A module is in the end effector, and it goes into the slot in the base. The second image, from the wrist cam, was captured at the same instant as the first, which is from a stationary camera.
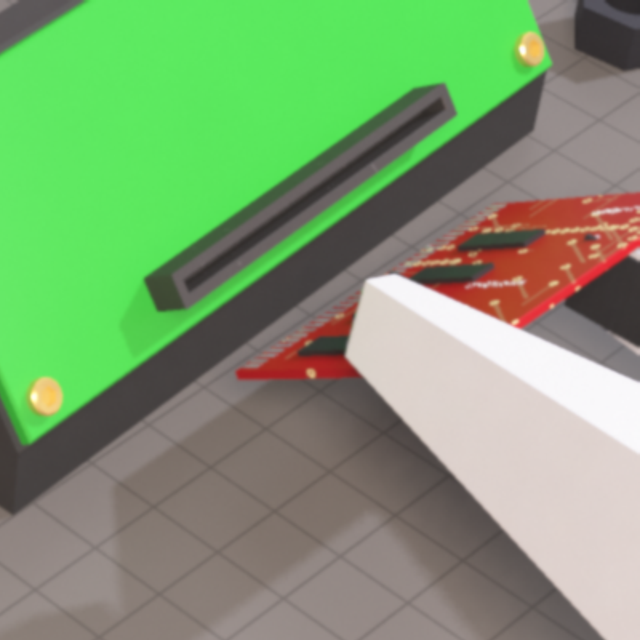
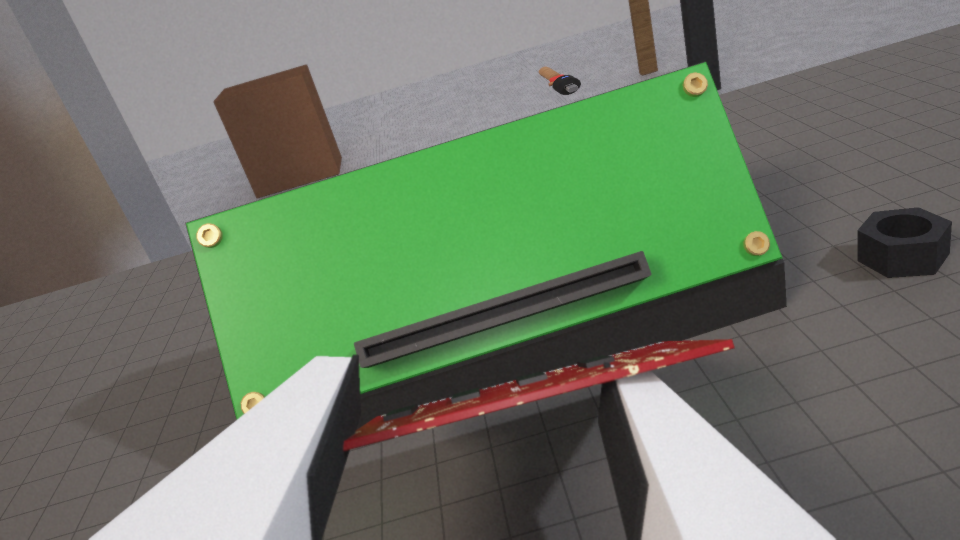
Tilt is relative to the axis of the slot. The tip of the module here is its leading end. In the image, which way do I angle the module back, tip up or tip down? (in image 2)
Tip down
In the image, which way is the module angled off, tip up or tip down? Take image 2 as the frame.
Tip up
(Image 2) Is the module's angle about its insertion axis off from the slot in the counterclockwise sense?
No.
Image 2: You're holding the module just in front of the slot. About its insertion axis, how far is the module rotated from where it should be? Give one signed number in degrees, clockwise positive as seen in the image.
+3°
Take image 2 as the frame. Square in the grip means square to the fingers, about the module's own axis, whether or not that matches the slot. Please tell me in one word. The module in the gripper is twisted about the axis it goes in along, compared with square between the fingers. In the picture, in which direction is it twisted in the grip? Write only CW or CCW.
CCW
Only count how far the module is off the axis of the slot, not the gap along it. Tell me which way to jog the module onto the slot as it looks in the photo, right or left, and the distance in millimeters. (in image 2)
Left, 4 millimeters
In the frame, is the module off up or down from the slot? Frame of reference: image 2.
down
